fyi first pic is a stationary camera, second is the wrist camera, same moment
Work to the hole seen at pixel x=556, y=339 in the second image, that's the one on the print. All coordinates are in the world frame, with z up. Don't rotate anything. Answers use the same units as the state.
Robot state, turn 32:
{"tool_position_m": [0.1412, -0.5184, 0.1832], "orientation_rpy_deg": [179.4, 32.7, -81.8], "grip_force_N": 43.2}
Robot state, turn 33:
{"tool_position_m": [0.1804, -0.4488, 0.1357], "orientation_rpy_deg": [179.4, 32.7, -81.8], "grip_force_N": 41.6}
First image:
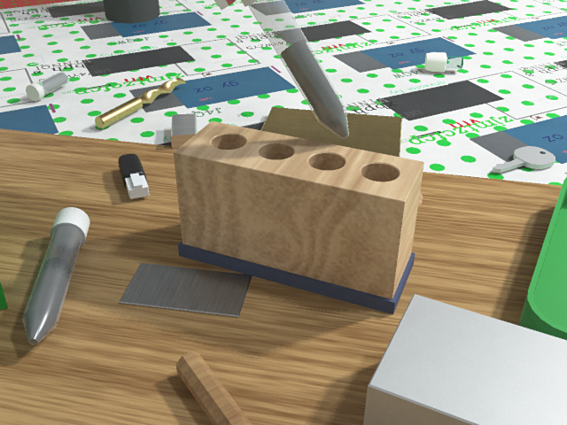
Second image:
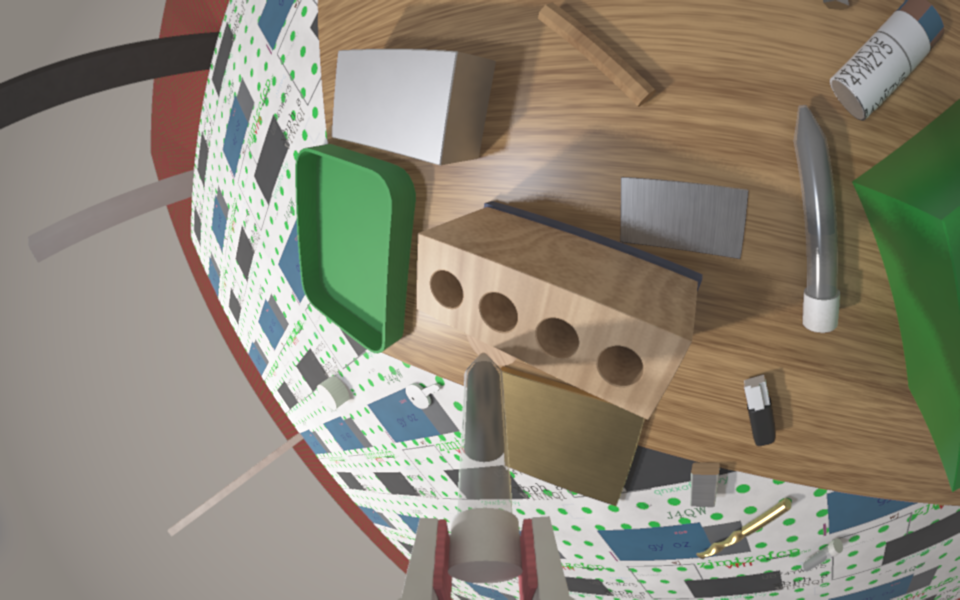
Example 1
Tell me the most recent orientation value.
[179.4, 32.7, -81.8]
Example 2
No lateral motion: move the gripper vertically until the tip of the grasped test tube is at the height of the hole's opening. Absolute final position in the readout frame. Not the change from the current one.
[0.1804, -0.4488, 0.1328]
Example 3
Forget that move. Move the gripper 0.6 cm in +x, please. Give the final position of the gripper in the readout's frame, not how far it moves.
[0.1864, -0.4488, 0.1357]
